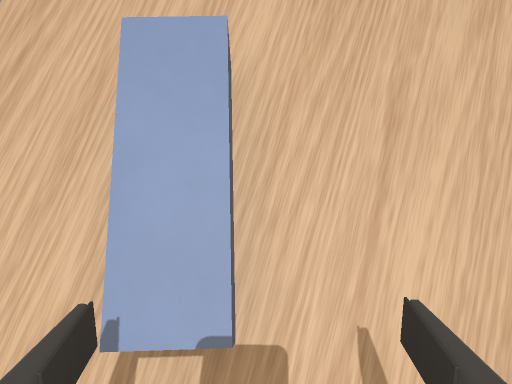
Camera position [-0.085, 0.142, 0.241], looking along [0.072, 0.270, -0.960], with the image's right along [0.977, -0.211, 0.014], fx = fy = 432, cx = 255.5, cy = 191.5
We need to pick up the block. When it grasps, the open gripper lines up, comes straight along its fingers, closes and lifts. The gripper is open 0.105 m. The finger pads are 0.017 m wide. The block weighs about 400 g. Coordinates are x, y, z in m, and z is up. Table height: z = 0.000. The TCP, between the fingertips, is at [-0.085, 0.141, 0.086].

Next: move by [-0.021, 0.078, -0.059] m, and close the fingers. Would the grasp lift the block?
Yes

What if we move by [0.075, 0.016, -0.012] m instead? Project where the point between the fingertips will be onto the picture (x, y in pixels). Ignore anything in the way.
[428, 238]

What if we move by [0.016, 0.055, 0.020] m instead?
[260, 143]

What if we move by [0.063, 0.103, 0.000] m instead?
[345, 36]
